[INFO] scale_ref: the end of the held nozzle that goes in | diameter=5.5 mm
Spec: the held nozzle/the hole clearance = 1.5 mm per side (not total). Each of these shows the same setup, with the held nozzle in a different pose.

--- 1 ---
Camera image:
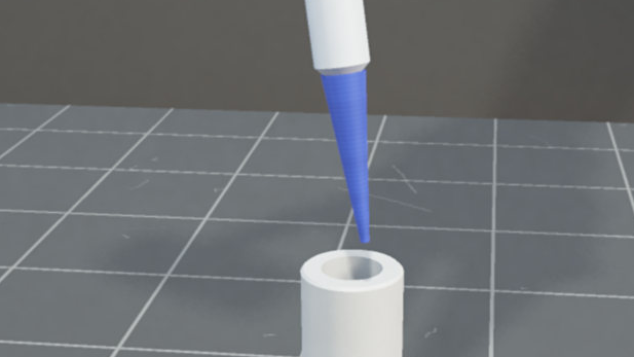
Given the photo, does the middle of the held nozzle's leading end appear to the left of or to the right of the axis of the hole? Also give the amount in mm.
1.7 mm right
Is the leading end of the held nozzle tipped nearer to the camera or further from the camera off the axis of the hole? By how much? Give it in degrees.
7° nearer
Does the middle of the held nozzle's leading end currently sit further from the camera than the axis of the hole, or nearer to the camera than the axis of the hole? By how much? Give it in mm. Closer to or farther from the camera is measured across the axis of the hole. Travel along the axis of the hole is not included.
9.1 mm nearer
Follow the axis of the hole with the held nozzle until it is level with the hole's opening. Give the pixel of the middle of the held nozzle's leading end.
(364, 295)

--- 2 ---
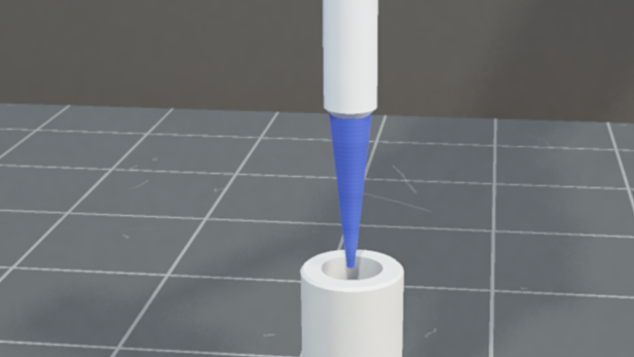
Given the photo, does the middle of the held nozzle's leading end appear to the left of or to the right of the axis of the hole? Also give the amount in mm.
0.2 mm left
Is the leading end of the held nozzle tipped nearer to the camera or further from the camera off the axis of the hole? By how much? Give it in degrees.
0°
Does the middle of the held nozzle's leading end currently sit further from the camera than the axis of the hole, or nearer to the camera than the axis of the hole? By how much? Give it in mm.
0.1 mm further
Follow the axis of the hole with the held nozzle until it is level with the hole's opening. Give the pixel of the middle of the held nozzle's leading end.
(350, 267)

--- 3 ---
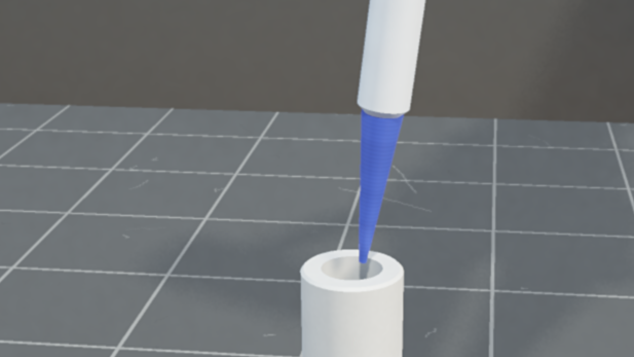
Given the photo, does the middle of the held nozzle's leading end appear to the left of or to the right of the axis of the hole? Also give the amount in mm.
1.4 mm right
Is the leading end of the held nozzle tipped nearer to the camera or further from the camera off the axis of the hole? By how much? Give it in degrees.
2° further
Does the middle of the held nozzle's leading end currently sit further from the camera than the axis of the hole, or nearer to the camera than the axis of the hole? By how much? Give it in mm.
1.8 mm further
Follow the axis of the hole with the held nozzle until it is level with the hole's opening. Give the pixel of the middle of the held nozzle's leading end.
(362, 263)

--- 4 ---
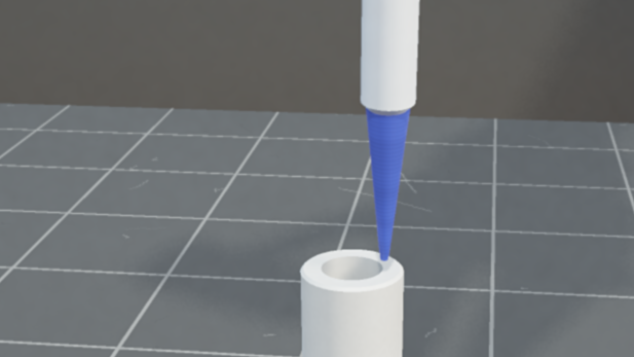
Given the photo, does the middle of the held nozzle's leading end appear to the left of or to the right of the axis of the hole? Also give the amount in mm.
4.3 mm right
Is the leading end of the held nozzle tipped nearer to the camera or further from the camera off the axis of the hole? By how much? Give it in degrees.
6° further
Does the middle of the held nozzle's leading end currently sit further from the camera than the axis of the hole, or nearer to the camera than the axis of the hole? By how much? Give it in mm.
2.0 mm nearer
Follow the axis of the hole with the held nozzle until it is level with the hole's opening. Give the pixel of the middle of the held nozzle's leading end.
(383, 273)

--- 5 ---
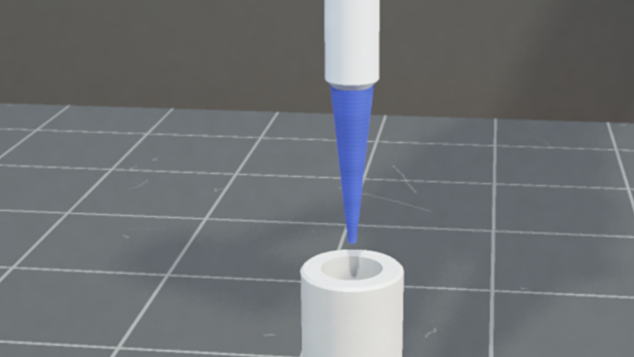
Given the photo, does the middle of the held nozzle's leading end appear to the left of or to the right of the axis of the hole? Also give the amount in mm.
0.0 mm
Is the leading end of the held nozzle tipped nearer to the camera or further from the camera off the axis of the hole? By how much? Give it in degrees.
0°
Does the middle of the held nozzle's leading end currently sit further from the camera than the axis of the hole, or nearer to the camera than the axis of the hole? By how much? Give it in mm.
0.0 mm
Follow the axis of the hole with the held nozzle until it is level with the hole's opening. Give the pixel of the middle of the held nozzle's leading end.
(352, 268)

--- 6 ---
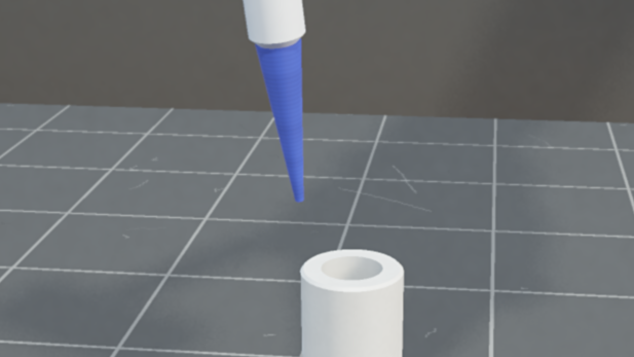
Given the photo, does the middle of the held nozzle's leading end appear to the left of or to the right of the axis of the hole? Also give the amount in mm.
6.9 mm left
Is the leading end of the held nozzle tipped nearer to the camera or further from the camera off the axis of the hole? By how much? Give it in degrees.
7° further
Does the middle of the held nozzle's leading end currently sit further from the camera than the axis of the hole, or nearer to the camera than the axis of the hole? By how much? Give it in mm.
4.0 mm nearer
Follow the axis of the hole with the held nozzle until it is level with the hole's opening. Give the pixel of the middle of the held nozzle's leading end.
(300, 280)

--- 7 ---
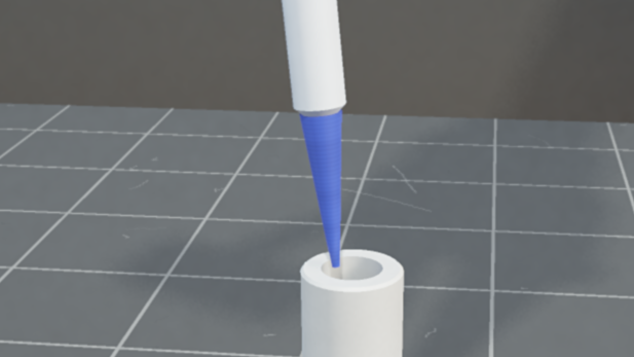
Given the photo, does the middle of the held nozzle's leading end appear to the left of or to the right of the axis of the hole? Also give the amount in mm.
2.2 mm left
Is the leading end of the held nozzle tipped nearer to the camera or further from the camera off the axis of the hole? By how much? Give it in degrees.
3° nearer
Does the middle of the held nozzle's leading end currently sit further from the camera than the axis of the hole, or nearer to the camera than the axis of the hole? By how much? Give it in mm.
0.1 mm further
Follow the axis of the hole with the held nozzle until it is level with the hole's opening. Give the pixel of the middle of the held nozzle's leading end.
(335, 267)

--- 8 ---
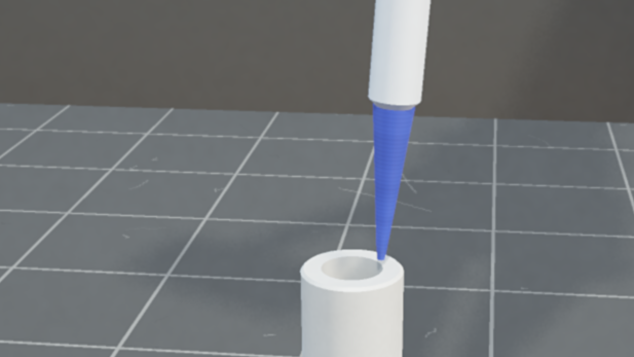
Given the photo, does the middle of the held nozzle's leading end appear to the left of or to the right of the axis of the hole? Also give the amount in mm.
3.9 mm right
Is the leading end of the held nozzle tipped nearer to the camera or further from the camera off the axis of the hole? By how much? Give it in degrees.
2° nearer
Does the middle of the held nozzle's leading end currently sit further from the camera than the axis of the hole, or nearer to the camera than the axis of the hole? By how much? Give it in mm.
1.1 mm further
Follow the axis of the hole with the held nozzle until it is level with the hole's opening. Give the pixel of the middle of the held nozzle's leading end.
(380, 264)
